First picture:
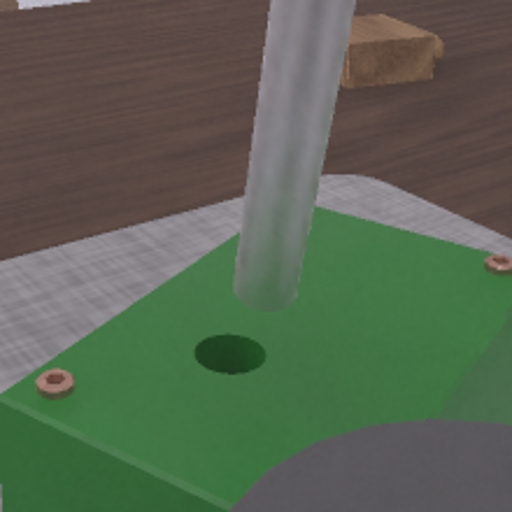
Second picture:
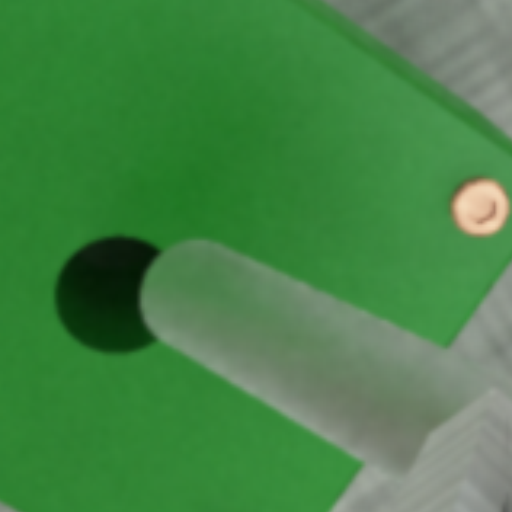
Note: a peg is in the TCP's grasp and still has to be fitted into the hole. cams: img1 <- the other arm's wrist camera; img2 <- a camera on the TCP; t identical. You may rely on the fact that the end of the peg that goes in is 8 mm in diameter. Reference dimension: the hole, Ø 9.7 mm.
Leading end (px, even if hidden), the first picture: (264, 292)
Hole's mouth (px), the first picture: (230, 353)
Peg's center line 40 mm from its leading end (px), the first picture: (310, 18)
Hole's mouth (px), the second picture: (118, 295)
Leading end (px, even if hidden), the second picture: (188, 290)
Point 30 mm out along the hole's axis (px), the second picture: (126, 426)
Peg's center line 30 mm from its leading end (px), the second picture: (387, 396)
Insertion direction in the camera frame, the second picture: [-0.28, -0.21, 0.94]
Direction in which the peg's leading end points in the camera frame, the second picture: [-0.59, -0.15, 0.80]
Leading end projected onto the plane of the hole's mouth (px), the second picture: (180, 248)
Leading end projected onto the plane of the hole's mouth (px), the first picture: (260, 374)
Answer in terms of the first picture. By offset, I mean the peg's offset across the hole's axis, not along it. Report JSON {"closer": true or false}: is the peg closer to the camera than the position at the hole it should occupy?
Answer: {"closer": true}
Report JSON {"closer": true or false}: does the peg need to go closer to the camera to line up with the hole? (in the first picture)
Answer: {"closer": false}
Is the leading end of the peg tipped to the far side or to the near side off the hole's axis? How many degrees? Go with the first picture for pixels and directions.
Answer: Far side, 19 degrees
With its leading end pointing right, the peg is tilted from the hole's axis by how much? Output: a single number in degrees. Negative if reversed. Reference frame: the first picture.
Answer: -4
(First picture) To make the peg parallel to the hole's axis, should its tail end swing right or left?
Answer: Left
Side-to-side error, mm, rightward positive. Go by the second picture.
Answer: 5.1 mm
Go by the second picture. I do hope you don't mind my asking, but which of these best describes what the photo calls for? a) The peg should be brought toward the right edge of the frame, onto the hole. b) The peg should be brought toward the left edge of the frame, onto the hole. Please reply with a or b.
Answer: b
